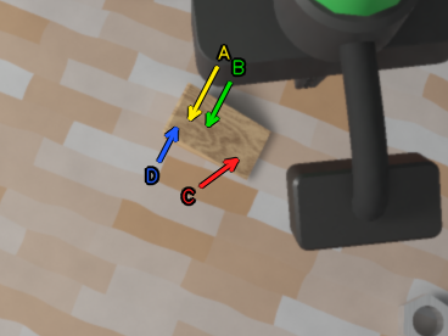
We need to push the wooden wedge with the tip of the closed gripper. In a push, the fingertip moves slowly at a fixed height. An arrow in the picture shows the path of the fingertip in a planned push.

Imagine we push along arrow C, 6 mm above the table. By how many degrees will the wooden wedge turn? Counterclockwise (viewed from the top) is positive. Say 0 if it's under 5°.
24
